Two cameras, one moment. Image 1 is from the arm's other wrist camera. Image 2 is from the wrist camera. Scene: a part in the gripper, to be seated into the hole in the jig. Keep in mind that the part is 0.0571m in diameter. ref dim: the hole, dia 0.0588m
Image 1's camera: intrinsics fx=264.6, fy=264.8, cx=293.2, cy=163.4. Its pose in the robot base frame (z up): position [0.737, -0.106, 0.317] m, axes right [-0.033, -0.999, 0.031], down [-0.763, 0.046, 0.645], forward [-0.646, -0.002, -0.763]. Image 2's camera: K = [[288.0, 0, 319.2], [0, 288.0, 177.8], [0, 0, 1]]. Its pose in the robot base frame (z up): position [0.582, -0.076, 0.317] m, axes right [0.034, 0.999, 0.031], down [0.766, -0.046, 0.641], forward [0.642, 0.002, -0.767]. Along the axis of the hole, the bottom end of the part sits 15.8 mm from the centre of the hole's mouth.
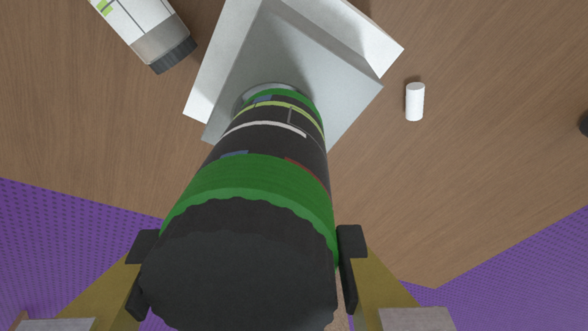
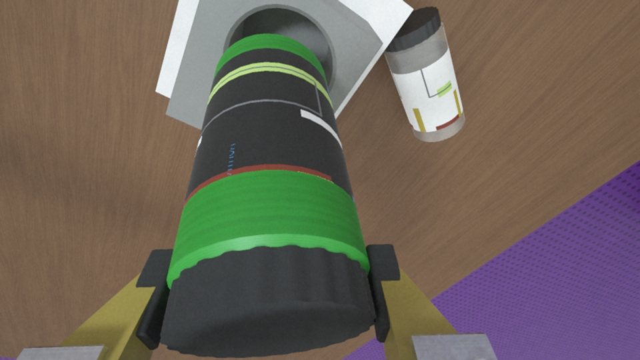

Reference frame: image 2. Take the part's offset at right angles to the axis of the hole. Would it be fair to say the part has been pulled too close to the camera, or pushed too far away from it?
pushed
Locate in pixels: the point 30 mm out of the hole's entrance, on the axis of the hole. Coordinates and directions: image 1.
(273, 149)
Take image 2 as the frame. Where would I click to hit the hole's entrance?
(280, 68)
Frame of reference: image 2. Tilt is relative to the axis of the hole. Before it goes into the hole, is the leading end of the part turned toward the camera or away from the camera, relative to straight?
toward
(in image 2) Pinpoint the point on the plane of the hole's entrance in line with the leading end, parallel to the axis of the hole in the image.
(274, 76)
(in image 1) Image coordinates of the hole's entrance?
(274, 124)
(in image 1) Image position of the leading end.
(279, 130)
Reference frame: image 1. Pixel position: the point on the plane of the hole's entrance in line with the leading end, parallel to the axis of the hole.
(279, 118)
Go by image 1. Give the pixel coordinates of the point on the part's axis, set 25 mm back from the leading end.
(275, 148)
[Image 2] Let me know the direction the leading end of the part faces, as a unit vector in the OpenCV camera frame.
[-0.11, -0.76, 0.64]
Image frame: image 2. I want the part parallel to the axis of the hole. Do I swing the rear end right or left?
Left
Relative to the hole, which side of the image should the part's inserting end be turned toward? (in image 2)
Right
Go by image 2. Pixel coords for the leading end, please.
(272, 87)
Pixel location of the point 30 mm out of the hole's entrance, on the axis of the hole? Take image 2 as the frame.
(276, 90)
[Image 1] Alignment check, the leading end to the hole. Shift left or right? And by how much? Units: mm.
3.4 mm left
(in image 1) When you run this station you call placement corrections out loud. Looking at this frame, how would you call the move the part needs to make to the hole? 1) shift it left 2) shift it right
1
